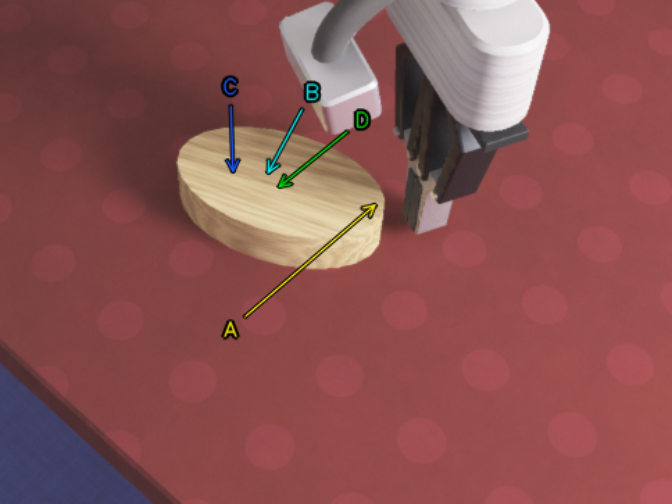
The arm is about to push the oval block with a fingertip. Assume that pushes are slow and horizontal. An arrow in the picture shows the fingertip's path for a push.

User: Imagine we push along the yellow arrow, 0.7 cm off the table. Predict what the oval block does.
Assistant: It slides, and turns counterclockwise by about 40° (seen from above).
